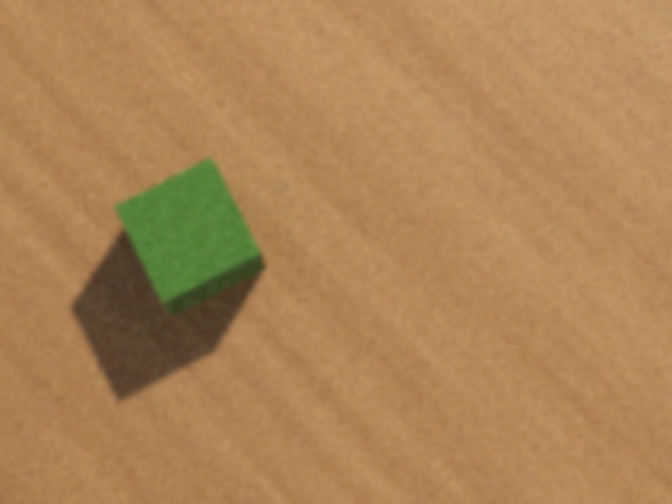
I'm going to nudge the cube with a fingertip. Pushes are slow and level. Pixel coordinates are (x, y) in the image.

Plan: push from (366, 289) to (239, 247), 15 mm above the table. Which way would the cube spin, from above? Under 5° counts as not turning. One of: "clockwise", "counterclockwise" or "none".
none
